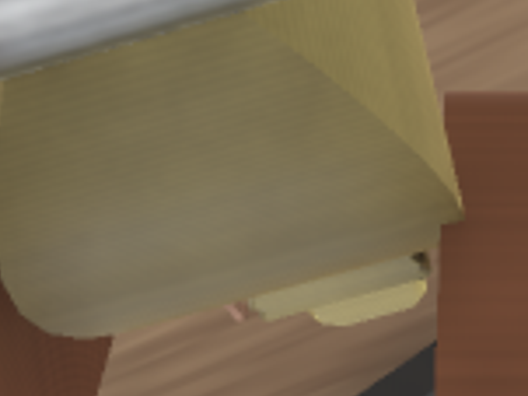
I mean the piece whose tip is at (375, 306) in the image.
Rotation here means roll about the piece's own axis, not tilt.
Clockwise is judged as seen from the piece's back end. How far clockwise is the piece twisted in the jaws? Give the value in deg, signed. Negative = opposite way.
-12.6

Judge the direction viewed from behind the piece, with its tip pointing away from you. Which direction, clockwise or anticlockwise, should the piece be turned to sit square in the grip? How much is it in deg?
clockwise, 12.6 deg

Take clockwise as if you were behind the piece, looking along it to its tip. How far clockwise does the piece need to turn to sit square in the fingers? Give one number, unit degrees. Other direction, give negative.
12.6

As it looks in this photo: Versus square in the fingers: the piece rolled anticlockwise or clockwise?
anticlockwise

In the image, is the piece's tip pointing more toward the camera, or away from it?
away
